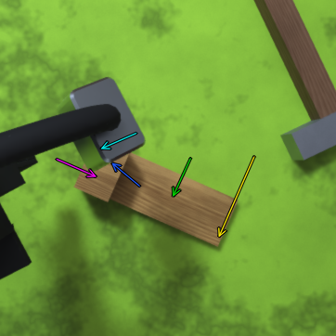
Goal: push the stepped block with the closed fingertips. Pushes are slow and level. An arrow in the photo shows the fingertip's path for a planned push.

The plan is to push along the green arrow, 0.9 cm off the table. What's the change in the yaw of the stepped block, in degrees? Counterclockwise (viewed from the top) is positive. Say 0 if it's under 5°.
-23
